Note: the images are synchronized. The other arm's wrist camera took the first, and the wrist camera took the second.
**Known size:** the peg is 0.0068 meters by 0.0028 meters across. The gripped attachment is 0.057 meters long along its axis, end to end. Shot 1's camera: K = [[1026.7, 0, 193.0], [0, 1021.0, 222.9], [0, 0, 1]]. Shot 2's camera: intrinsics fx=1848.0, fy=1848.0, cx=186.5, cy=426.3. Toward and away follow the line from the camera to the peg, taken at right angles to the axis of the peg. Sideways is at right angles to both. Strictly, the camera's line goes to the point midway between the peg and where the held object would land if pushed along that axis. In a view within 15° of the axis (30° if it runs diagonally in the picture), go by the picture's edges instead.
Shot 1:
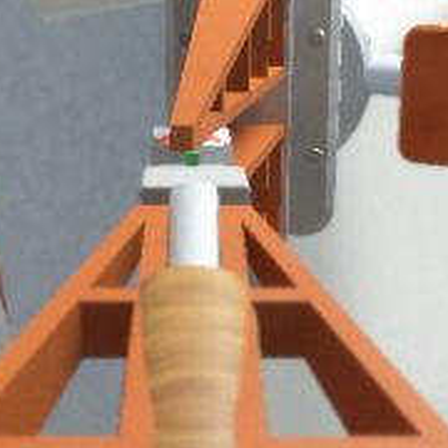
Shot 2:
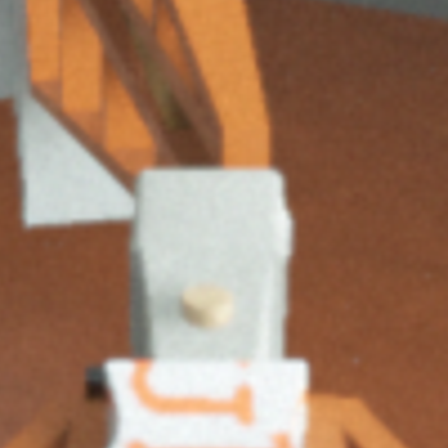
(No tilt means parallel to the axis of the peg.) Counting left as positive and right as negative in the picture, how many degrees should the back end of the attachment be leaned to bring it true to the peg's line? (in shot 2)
-10°
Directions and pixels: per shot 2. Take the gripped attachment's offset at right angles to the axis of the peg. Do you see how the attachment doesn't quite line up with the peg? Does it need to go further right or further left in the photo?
It needs to go further right.
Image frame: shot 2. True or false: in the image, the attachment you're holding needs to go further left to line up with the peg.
False
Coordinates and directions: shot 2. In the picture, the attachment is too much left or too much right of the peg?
Too much left
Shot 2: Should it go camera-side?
No.
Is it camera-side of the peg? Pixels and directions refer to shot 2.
Yes.
